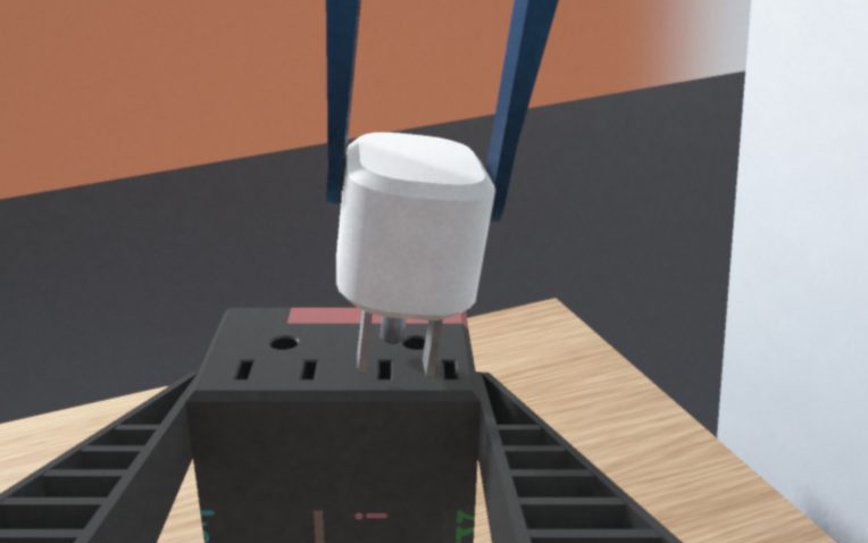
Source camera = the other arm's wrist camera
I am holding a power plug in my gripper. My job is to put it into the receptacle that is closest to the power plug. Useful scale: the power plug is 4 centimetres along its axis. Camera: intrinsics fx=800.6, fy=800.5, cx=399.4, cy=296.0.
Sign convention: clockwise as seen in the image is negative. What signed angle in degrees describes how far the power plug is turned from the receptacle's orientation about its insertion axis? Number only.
4
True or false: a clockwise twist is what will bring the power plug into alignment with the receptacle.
True
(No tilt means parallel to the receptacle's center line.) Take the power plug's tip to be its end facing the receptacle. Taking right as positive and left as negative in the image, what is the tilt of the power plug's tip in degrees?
-7°
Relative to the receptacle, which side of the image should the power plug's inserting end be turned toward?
Right
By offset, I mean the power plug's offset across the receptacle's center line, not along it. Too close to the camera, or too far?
Too close.
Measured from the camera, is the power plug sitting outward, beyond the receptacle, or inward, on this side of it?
Inward
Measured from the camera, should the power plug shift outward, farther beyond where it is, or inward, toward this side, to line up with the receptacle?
Outward
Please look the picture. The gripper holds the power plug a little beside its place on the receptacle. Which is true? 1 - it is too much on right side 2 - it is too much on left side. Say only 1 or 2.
2
